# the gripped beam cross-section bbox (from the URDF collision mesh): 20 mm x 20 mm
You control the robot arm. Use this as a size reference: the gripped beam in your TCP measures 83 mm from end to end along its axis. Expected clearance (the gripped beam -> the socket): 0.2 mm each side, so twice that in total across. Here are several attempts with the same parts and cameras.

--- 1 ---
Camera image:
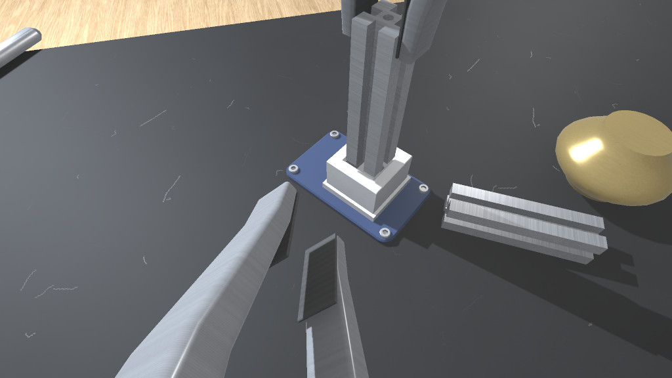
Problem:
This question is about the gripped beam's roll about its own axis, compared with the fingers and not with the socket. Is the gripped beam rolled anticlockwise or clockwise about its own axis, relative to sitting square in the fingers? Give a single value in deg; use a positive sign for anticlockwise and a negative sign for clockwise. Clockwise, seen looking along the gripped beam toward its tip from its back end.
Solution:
0

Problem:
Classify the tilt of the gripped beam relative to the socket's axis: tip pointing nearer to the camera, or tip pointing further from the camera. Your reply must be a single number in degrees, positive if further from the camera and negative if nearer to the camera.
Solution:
0
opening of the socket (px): [369, 158]
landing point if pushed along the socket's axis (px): [369, 164]
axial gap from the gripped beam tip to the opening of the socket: 6.0 mm

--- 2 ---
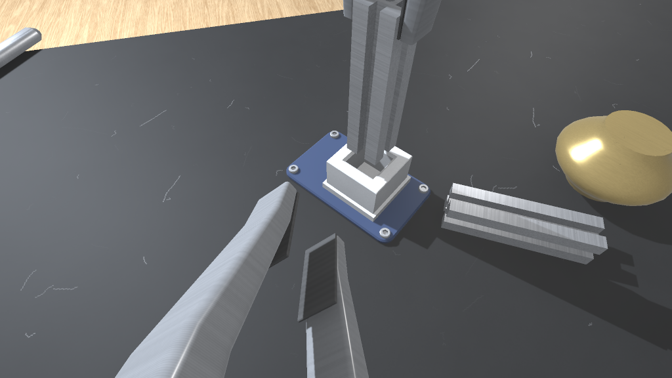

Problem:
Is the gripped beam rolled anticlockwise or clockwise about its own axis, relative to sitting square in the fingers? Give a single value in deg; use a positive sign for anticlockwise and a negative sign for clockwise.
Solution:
0

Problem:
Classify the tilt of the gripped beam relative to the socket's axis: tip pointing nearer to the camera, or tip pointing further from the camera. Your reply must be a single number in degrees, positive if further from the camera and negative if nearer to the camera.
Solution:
0

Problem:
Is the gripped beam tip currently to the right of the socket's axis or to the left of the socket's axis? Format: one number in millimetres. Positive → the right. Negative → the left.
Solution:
0.0
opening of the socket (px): [369, 158]
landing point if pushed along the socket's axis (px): [369, 158]
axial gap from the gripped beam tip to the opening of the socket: 10.4 mm

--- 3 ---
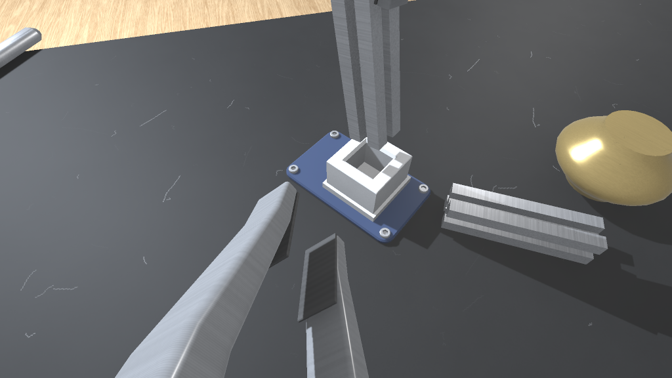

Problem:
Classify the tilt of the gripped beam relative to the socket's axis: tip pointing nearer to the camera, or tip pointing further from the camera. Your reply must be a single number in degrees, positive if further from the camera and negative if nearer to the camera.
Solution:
-6

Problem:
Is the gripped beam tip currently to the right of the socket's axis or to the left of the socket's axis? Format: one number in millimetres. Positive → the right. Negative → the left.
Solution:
1.2
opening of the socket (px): [369, 158]
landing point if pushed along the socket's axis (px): [372, 155]
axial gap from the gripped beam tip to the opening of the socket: 18.1 mm

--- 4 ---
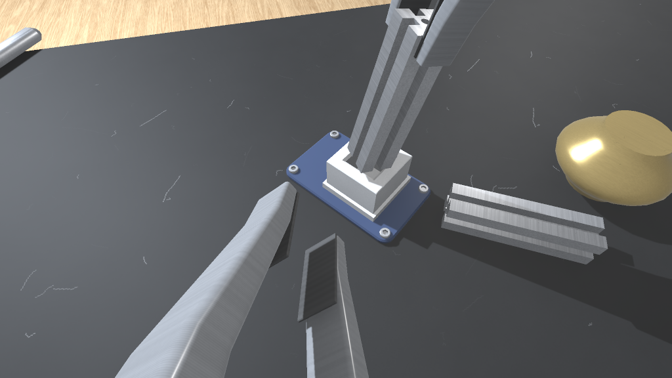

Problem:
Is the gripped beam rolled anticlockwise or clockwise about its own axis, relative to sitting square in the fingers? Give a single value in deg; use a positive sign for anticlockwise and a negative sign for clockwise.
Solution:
0

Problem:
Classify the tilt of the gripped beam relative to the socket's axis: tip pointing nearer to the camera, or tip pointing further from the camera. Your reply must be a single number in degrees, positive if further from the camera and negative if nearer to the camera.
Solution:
-4

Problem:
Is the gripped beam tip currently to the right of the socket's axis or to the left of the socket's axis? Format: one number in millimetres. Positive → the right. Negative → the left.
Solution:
-0.5
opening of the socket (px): [369, 158]
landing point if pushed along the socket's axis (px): [368, 160]
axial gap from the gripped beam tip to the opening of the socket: 2.6 mm

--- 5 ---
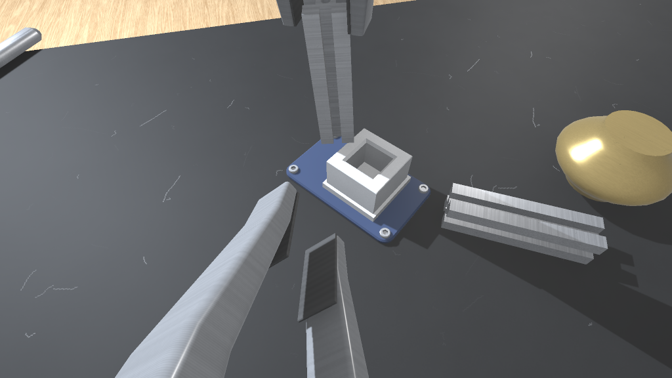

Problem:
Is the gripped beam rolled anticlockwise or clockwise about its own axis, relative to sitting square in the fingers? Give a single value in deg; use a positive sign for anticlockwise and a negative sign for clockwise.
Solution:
19

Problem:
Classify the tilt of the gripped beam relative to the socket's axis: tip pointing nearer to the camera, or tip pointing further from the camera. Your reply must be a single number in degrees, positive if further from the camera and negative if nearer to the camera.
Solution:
3

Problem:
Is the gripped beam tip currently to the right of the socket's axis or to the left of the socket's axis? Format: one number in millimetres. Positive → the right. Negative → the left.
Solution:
-20.6
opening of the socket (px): [369, 158]
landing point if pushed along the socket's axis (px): [337, 132]
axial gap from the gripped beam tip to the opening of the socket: 1.4 mm

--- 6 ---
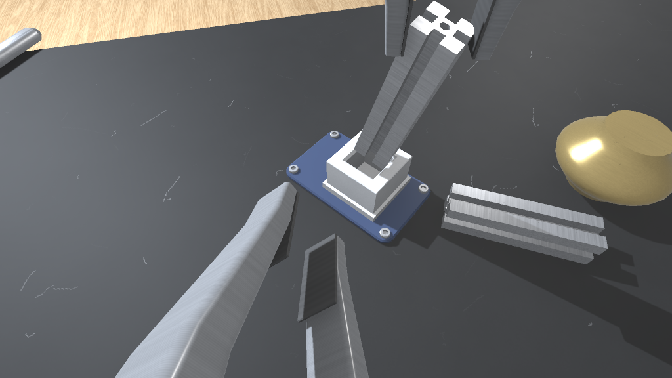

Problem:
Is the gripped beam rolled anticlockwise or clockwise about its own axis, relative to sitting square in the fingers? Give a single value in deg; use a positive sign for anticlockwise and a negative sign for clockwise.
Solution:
-32

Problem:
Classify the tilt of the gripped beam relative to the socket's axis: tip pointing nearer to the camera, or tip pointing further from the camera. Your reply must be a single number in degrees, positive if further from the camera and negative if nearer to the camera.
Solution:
7

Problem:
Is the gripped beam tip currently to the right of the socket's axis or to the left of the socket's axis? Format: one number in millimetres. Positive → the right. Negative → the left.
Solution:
3.5
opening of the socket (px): [369, 158]
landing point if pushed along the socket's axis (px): [375, 159]
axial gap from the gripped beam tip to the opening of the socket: 9.9 mm

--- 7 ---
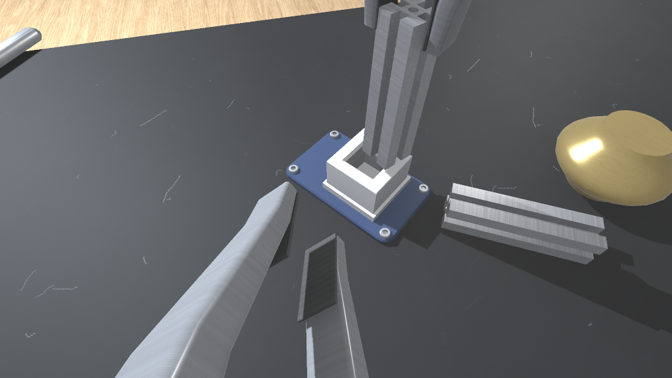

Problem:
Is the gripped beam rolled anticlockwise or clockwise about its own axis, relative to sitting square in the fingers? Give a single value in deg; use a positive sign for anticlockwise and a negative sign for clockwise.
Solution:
-12

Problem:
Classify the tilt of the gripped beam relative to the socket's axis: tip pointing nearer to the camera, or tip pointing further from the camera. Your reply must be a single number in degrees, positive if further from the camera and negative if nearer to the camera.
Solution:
-2

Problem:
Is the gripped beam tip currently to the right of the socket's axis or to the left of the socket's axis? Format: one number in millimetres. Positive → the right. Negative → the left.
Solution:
8.9
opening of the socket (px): [369, 158]
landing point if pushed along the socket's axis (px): [385, 156]
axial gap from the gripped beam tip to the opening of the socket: 4.1 mm

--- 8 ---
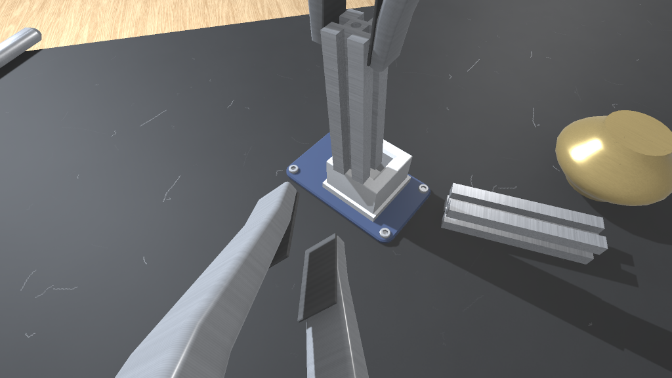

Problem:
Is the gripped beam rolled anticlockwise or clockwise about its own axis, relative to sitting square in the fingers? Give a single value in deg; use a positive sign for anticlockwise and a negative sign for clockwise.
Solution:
0

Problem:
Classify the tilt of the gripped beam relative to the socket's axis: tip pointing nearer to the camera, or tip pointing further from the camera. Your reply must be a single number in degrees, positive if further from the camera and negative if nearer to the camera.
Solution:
-2

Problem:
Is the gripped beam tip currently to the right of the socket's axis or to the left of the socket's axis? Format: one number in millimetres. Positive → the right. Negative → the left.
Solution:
-6.5
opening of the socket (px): [369, 158]
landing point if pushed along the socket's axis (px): [357, 169]
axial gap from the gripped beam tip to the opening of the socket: 3.0 mm
